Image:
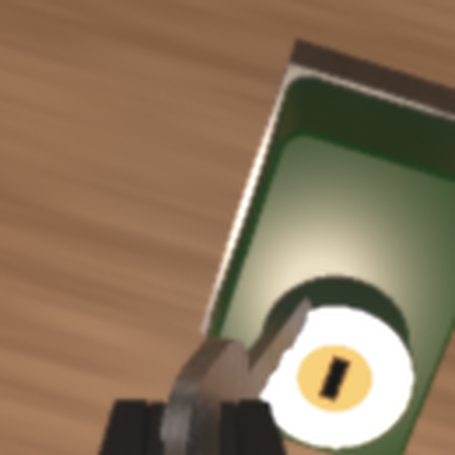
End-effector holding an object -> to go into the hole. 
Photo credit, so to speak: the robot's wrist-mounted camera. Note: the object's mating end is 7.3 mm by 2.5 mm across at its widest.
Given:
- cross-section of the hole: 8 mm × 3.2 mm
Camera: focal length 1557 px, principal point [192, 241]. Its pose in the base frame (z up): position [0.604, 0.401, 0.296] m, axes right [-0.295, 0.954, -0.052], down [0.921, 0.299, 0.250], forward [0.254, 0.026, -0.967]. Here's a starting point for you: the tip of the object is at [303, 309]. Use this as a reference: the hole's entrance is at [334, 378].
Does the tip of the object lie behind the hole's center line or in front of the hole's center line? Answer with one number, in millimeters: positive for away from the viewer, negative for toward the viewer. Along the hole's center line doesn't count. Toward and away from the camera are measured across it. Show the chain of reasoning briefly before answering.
Tip at [303, 309], hole at [334, 378]
Gap along the axis ≈ 2.8 mm
Pushed straight in, it lands at [303, 302]
Its miss has a component of 74.5 px toward the viewer
Scale that way ≈ 5.53 px/mm
Offset = 74.5 / 5.53 = 13.5 mm
Answer: -13.5
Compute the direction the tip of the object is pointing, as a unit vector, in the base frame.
[-0.21, 0.25, -0.95]
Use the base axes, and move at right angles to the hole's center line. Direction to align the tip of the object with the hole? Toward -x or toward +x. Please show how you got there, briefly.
Move to the right ≈ 5.5 mm, along [-0.29, 0.96, 0.04]
Move away from the viewer ≈ 13.5 mm, along [0.95, 0.29, -0.12]
x: 5.5 × -0.29 + 13.5 × 0.95 = 11.2 mm
Answer: +x
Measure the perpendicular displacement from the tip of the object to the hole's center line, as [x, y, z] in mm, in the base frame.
[11.2, 9.1, -1.4]
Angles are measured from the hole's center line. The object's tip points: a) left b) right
b
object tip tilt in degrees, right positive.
15
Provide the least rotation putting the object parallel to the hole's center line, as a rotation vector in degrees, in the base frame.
[-14, -5, 2]
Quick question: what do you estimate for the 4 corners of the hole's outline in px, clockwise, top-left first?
[333, 355], [351, 361], [335, 401], [317, 396]
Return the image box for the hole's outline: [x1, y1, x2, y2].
[317, 355, 351, 401]
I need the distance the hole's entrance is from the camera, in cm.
26.0 cm
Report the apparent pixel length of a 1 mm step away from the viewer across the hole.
5.4
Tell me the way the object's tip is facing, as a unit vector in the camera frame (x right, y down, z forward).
[0.35, -0.35, 0.87]
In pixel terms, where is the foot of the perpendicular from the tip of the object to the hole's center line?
[334, 386]
